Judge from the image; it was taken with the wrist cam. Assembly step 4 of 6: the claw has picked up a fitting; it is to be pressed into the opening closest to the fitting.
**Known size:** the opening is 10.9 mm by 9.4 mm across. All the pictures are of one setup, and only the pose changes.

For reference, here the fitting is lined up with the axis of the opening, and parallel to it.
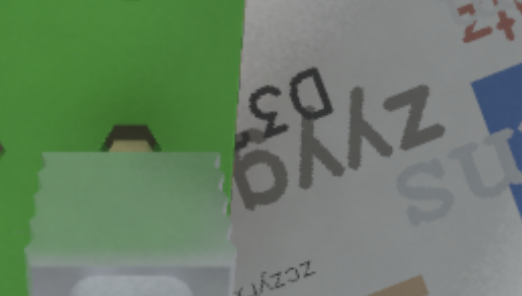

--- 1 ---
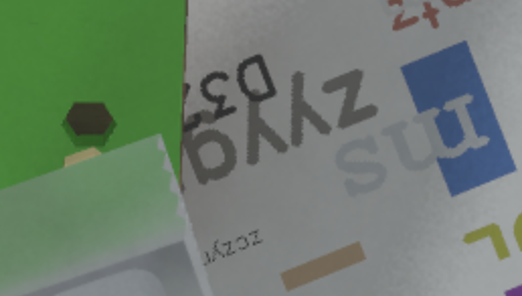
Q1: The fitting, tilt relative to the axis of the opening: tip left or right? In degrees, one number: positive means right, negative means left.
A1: -4.1
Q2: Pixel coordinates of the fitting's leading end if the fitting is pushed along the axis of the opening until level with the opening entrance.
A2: x=89, y=112

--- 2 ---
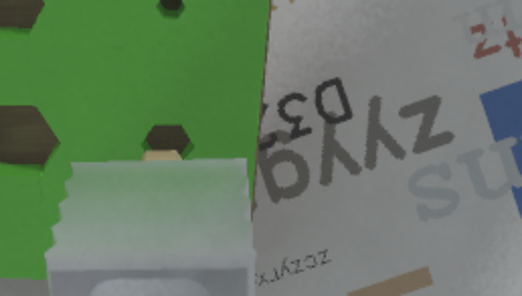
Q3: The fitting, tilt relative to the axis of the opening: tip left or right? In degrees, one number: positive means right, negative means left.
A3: 0.2
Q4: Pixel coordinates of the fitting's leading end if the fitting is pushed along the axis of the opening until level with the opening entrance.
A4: x=167, y=102

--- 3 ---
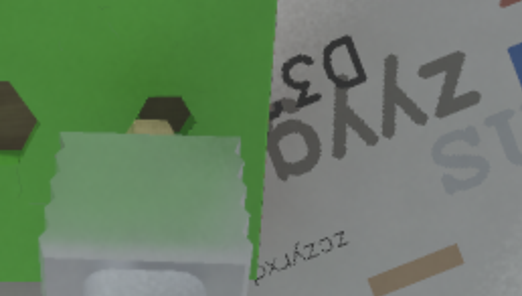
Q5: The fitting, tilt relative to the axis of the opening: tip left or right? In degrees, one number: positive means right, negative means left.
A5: 1.3
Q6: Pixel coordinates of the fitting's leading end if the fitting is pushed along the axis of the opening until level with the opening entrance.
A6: x=150, y=121

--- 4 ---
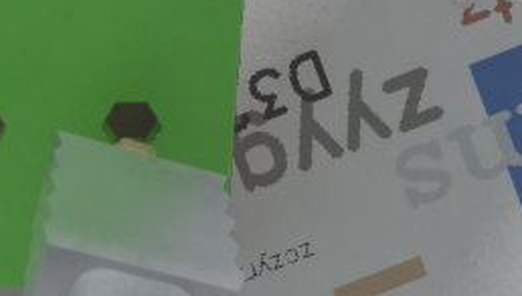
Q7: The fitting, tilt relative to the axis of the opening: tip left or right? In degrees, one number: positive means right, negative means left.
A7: 0.0
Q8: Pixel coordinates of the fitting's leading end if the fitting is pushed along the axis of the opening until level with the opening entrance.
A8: x=130, y=141

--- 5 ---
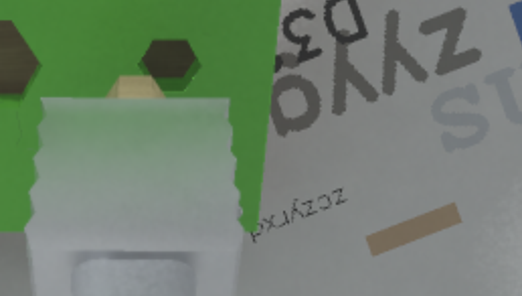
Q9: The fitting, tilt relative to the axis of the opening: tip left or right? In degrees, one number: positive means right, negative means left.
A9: 0.9
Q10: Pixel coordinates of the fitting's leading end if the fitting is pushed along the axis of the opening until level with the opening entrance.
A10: x=135, y=67

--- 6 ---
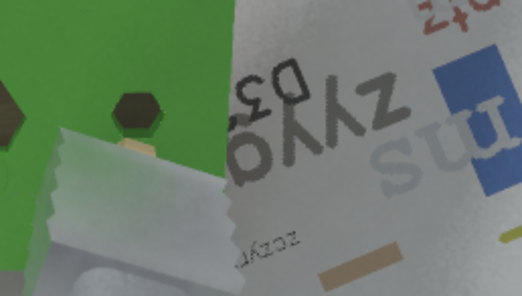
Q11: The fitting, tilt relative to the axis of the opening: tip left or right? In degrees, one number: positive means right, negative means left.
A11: 2.8
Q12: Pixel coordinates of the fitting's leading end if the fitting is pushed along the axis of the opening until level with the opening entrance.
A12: x=125, y=107
